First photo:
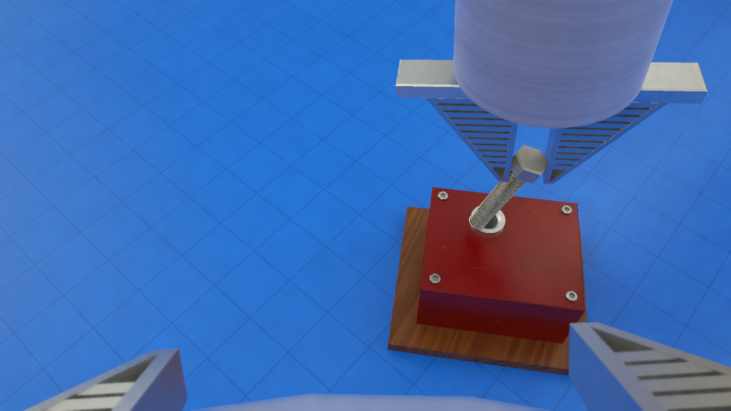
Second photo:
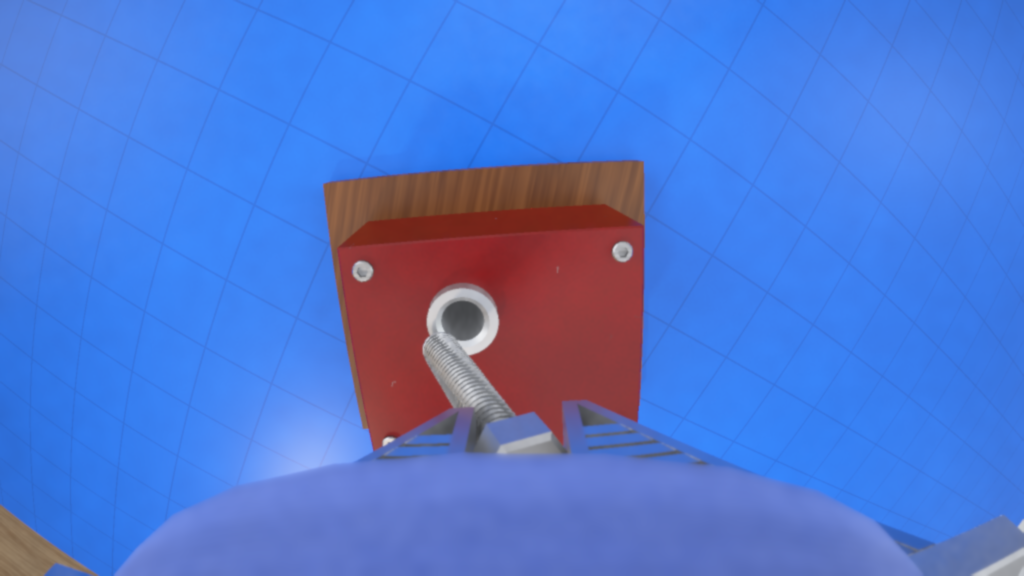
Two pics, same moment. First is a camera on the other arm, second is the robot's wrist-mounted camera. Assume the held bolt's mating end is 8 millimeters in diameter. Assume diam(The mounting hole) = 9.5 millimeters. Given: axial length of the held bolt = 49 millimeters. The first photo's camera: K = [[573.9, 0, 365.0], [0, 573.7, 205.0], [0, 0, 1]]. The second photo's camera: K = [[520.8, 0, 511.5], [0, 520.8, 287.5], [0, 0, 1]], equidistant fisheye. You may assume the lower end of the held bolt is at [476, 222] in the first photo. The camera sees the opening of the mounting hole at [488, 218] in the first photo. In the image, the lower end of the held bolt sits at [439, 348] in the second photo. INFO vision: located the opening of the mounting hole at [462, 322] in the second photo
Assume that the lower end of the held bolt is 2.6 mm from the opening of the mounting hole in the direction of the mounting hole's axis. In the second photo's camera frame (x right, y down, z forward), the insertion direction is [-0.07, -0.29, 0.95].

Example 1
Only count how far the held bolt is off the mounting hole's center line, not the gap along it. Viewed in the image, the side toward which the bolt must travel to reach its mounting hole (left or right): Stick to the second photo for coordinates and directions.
Right
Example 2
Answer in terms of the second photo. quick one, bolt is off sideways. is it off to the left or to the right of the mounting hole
to the left
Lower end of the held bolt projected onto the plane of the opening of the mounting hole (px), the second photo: [440, 343]
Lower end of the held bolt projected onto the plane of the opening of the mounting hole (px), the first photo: [475, 225]
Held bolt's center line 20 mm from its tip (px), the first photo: [497, 199]
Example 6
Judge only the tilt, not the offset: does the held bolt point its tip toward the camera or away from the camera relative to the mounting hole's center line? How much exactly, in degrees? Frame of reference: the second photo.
Away, 3°
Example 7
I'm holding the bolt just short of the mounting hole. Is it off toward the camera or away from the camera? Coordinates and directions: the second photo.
It's off away from the camera.
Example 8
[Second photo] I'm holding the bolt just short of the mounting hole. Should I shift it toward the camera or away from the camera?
I should shift it toward the camera.
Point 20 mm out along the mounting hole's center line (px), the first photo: [495, 192]
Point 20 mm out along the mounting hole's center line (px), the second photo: [461, 361]
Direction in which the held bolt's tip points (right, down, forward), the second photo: [-0.37, -0.26, 0.89]
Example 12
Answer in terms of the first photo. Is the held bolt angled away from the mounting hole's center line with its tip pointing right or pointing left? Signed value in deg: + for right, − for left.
-17
